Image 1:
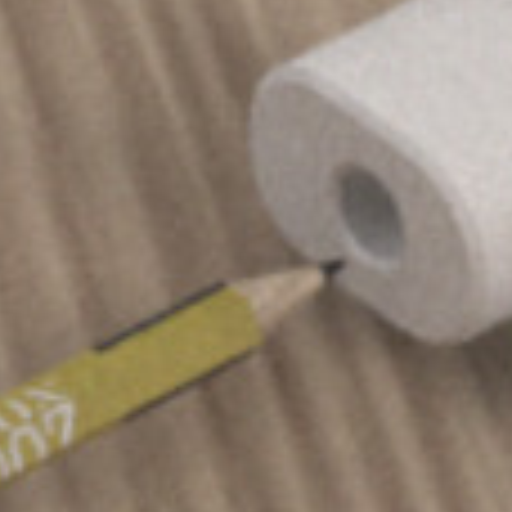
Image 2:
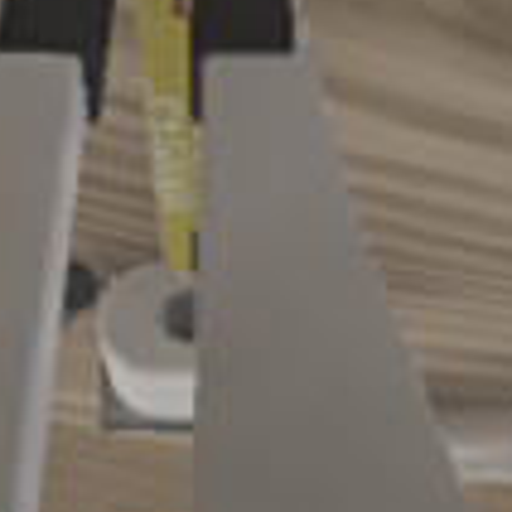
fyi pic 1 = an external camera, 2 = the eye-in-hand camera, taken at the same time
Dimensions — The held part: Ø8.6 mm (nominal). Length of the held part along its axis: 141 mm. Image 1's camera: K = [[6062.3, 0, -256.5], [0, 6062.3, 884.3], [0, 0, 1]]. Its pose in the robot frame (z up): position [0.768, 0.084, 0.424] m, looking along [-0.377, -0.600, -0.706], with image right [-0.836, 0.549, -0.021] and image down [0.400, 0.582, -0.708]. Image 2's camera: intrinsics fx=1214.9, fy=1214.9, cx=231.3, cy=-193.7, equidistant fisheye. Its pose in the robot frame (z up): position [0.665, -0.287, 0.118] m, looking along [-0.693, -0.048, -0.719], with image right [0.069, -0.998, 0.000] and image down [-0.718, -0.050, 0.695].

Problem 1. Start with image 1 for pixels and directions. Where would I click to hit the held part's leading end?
(342, 262)

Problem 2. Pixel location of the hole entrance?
(366, 217)

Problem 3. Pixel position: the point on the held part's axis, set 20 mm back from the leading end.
(194, 340)

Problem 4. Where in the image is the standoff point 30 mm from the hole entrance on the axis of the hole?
(141, 334)

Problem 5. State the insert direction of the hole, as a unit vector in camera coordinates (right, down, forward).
[0.80, -0.44, 0.42]

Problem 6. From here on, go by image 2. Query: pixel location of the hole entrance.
(189, 314)

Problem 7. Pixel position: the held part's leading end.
(189, 286)

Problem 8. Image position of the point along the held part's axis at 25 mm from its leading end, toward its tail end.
(185, 227)

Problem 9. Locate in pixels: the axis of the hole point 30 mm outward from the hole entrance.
(183, 246)

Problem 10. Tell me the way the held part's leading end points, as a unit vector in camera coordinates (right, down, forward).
[0.00, 0.72, 0.69]

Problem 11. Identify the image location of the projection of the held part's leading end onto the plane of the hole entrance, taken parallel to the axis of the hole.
(189, 292)

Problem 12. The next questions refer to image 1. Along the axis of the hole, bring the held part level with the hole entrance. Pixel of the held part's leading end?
(363, 251)

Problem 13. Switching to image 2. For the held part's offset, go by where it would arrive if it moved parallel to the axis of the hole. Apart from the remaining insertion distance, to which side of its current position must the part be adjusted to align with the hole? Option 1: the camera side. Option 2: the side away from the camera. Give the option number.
1

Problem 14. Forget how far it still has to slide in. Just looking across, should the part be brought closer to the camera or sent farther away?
closer

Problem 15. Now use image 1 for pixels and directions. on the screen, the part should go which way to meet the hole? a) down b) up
b

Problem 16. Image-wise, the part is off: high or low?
Low
